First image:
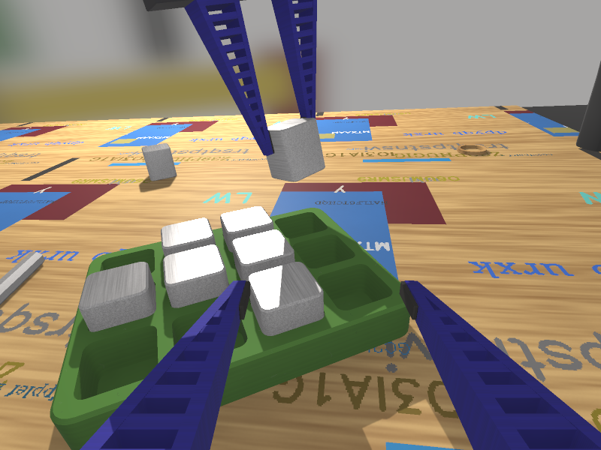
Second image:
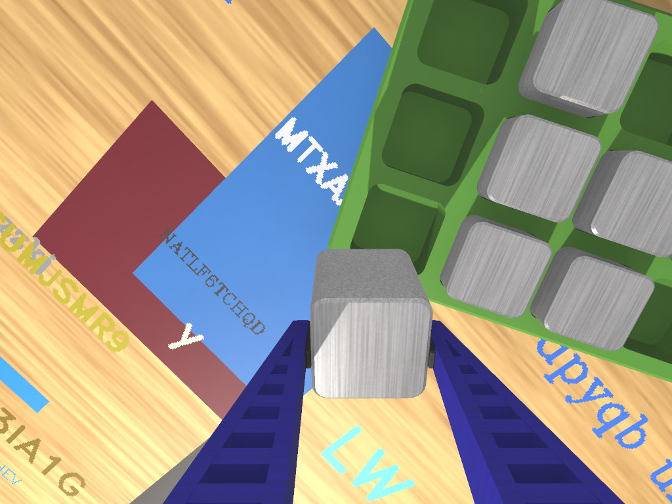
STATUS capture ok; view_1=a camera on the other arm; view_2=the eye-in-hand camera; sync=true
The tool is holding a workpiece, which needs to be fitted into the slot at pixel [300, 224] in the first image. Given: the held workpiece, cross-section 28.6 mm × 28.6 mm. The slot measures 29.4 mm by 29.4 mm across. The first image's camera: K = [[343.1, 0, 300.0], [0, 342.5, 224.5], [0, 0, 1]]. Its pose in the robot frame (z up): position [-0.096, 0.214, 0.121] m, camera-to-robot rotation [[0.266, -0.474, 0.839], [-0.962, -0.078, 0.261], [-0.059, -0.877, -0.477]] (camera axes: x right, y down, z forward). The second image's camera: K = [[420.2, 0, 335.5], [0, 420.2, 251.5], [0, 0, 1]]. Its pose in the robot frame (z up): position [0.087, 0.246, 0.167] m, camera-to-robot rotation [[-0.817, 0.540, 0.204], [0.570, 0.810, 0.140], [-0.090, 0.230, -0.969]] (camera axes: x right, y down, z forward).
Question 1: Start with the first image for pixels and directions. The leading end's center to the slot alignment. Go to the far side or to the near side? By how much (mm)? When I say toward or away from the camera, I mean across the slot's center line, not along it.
18.1 mm to the near side
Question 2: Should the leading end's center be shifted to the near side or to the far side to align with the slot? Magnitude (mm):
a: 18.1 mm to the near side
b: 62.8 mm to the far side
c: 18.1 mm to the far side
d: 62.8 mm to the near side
a
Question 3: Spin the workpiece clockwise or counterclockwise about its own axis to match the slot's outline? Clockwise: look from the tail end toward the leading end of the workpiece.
clockwise
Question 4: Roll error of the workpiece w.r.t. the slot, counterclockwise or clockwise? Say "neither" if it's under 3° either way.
counterclockwise
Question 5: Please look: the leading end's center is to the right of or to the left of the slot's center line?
right
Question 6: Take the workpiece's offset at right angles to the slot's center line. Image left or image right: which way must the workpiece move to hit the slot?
Image left
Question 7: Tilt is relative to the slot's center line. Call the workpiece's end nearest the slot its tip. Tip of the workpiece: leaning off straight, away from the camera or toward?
Toward
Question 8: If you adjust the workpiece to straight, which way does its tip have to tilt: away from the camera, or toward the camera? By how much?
Away from the camera, 3 degrees
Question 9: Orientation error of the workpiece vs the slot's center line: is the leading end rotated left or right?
right
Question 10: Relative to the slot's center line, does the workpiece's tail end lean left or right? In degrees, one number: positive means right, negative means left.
-9
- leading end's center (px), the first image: (298, 173)
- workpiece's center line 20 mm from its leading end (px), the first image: (291, 143)
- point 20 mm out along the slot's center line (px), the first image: (298, 196)
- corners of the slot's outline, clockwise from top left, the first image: (273, 220), (312, 211), (330, 228), (287, 239)
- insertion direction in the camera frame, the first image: [0.06, 0.88, 0.48]
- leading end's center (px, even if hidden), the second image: (362, 290)
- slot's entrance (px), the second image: (396, 230)
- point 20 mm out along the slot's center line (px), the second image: (400, 242)
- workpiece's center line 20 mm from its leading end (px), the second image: (366, 324)
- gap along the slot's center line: 29.6 mm
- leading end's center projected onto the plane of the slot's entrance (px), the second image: (364, 265)
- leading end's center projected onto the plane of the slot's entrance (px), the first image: (300, 212)
